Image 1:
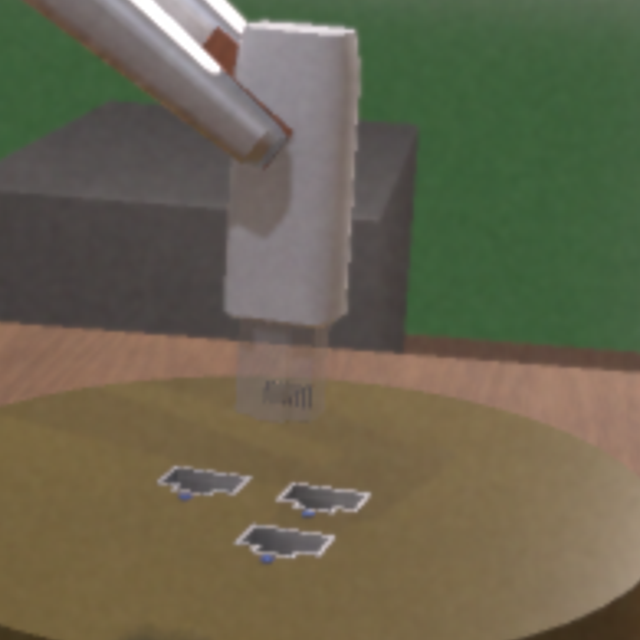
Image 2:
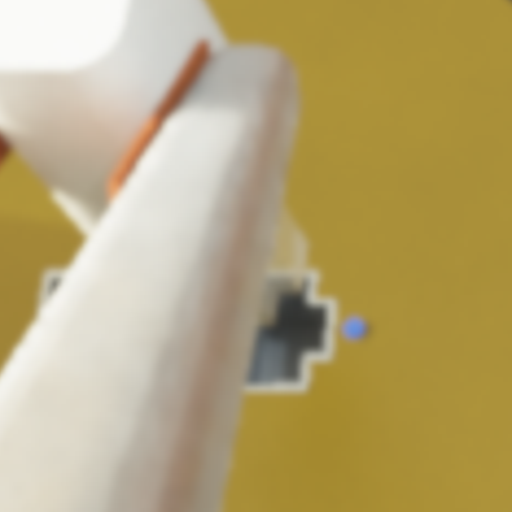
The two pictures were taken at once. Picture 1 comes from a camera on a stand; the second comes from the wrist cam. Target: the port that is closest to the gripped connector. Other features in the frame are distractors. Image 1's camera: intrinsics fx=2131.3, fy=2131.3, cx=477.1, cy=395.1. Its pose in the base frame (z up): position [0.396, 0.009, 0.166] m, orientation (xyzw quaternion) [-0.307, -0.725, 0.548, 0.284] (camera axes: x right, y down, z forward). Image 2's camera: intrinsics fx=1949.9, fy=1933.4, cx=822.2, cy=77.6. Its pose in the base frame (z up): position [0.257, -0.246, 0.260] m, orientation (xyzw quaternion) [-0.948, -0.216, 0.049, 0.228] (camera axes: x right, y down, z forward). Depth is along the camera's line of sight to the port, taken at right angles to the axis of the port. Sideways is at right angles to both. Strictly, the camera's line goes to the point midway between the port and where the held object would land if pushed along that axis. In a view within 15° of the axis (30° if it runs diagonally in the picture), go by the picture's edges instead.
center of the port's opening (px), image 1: (285, 540)
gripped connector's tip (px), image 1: (279, 413)
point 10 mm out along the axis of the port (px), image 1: (287, 478)
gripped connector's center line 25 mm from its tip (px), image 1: (288, 248)
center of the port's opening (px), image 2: (271, 330)
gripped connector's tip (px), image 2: (247, 268)
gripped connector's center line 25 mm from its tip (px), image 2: (172, 161)
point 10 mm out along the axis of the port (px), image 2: (254, 296)
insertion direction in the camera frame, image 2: [-0.08, 0.45, 0.89]
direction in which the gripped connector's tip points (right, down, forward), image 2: [-0.01, 0.45, 0.89]
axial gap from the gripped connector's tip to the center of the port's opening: 20.5 mm
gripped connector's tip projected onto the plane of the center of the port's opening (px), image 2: (283, 339)
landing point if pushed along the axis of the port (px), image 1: (275, 542)

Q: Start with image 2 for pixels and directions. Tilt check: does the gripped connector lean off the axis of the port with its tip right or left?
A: right

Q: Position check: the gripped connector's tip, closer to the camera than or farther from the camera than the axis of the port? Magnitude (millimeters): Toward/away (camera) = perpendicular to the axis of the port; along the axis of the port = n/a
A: 1.6 mm closer

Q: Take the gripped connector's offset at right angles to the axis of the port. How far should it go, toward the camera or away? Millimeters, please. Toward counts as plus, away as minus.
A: -1.6 mm

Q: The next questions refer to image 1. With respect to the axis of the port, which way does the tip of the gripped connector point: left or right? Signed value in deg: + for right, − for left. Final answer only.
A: -1
